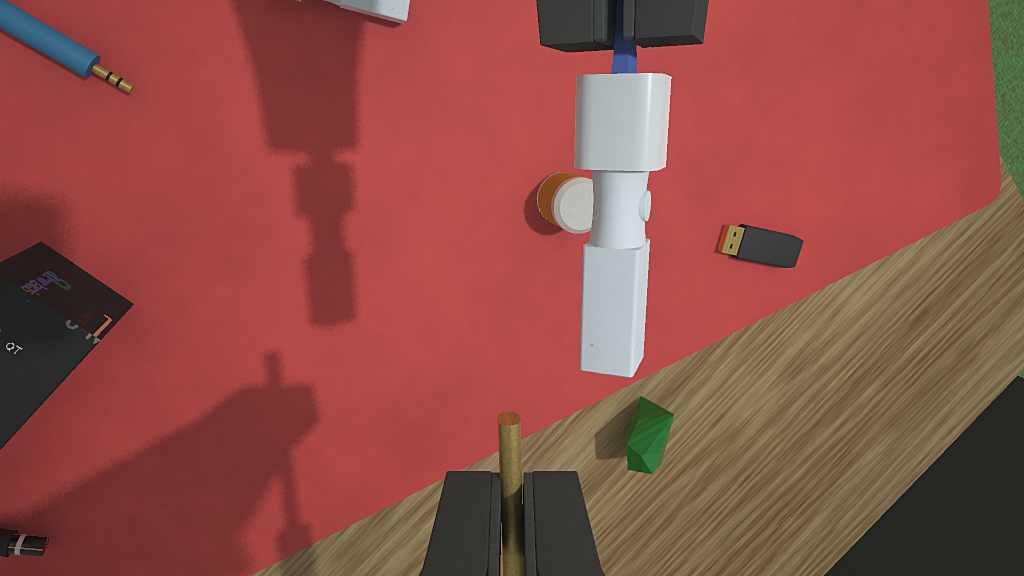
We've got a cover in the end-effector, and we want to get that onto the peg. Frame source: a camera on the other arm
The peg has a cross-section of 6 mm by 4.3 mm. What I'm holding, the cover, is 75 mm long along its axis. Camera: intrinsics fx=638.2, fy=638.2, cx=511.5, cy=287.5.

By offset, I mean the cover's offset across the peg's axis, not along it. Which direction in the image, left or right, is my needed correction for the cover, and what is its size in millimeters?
Left, 20.3 mm
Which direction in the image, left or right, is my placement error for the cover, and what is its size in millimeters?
Right, 20.3 mm
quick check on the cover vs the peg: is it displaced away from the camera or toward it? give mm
away from the camera, 7.2 mm
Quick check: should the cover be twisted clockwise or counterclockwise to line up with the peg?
counterclockwise
